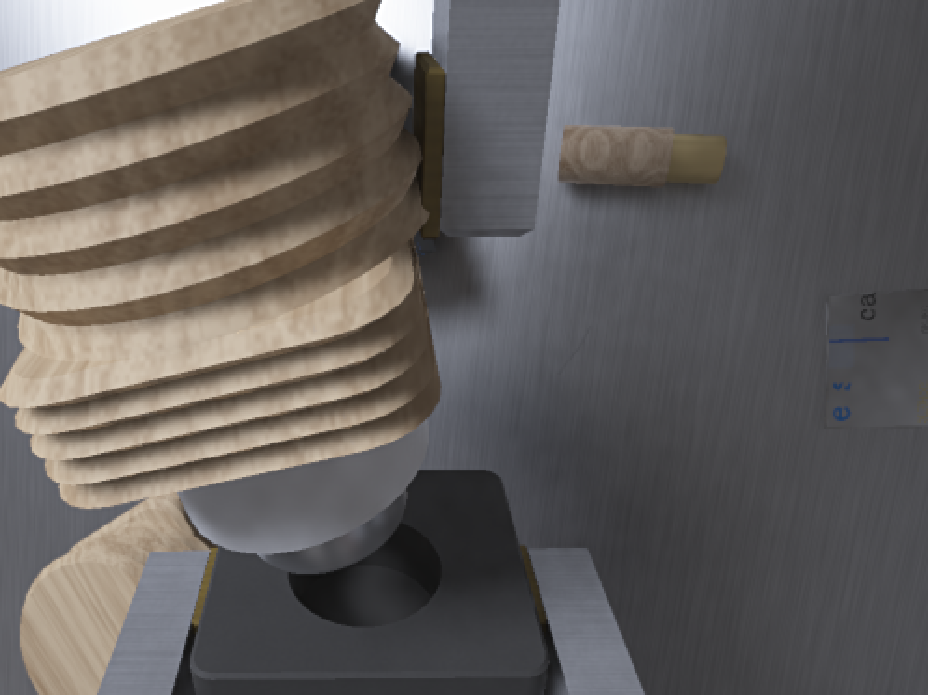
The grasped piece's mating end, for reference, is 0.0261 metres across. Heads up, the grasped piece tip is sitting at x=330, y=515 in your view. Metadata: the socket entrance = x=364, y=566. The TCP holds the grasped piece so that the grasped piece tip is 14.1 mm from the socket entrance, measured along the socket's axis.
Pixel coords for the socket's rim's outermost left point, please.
x=287, y=569

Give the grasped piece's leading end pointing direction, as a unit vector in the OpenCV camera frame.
[0.26, 0.82, 0.51]

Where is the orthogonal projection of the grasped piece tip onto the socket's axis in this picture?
x=363, y=503

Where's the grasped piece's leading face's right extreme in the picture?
x=404, y=498

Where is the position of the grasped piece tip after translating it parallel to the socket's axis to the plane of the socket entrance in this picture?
x=332, y=579

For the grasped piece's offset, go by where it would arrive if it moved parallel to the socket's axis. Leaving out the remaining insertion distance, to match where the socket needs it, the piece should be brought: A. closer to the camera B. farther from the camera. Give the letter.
B

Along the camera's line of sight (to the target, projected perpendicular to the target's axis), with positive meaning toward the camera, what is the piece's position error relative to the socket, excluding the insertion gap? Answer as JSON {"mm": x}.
{"mm": 3}

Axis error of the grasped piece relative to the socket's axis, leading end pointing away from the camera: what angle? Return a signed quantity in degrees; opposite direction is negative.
0.8

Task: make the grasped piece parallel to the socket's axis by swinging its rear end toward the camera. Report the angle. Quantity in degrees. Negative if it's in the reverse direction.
-0.8
